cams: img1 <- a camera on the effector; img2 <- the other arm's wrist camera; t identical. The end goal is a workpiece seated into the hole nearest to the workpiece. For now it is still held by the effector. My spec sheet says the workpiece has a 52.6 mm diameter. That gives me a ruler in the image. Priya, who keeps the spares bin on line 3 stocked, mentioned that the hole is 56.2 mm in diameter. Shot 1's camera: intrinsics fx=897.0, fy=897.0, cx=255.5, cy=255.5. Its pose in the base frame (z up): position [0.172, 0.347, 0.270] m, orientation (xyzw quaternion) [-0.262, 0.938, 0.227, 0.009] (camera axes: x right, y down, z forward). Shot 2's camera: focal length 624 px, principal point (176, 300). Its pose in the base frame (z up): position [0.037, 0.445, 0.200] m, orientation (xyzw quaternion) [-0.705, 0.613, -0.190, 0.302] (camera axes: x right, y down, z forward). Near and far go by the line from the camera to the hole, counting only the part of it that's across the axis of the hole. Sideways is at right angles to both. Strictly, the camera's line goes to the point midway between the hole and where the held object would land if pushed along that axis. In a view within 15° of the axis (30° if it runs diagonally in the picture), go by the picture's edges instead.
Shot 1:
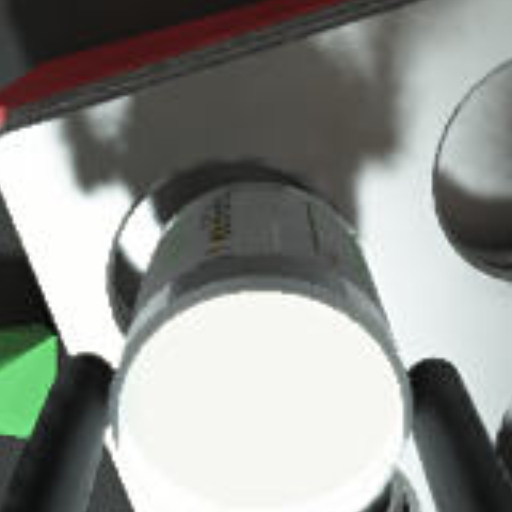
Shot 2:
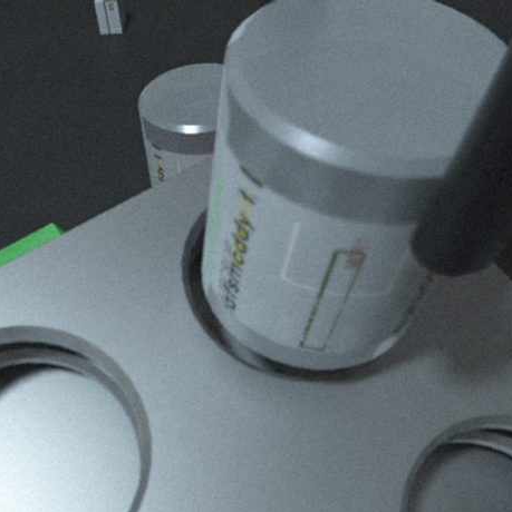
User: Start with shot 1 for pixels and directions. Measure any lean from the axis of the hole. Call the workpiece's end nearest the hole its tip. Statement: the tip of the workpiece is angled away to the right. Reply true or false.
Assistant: true
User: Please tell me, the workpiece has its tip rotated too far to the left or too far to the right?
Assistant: Too far to the right.
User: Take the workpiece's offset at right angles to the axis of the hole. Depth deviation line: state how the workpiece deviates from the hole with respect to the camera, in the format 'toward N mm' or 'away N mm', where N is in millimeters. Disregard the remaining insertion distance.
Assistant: away 2.8 mm
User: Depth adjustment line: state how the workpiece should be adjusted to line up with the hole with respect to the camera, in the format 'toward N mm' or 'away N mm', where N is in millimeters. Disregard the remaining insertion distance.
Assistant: toward 2.8 mm
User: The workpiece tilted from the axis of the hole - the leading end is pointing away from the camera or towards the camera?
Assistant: Away
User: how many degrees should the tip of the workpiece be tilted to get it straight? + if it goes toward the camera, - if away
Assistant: +4°
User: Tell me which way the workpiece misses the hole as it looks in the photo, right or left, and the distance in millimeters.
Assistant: Right, 4.5 millimeters
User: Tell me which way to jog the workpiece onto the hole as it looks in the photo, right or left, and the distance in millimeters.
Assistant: Left, 4.5 millimeters
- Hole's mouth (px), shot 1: (232, 277)
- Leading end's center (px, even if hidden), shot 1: (257, 287)
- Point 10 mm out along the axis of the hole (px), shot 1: (238, 293)
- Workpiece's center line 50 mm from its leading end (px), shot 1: (260, 389)
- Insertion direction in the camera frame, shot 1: [-0.18, -0.34, 0.93]
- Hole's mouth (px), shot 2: (295, 273)
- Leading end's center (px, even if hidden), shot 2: (305, 281)
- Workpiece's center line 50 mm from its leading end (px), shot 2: (360, 119)
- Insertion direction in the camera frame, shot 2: [-0.09, 0.44, 0.89]
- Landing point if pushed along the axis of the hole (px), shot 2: (300, 290)
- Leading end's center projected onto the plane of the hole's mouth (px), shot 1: (253, 279)
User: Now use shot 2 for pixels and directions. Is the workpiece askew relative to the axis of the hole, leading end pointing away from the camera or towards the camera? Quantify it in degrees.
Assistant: Towards, 6°
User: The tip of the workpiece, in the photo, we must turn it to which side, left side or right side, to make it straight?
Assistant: left
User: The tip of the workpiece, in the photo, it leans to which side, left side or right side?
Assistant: right
